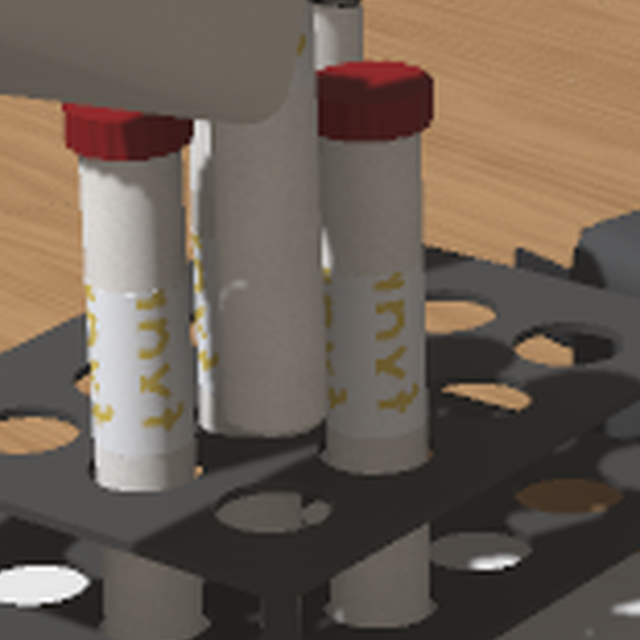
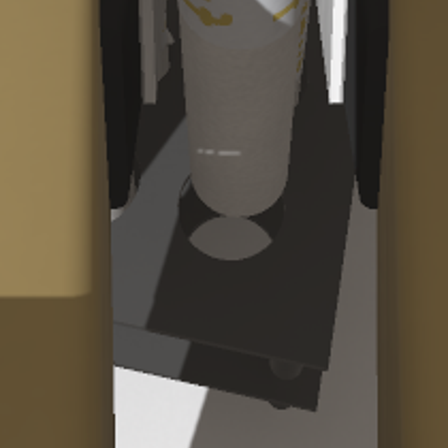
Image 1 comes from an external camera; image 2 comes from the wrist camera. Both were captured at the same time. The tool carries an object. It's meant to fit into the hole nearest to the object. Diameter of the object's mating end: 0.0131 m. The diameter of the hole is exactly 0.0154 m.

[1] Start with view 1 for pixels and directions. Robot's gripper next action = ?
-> It's lined up and straight, so slide it straight in.
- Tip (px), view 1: (276,418)
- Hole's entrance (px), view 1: (273,506)
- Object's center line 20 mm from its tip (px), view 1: (270,269)
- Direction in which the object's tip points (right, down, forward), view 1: [0.07, 0.90, 0.44]
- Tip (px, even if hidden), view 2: (239,172)
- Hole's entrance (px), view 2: (231,205)
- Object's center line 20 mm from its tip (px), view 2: (239,103)
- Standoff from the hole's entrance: 12.6 mm
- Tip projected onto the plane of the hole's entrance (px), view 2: (237,207)
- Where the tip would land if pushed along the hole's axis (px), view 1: (279,508)

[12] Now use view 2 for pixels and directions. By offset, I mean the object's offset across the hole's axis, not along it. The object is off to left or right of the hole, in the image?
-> Right

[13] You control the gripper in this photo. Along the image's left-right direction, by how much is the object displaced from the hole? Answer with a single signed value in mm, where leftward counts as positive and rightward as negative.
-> -1.0 mm
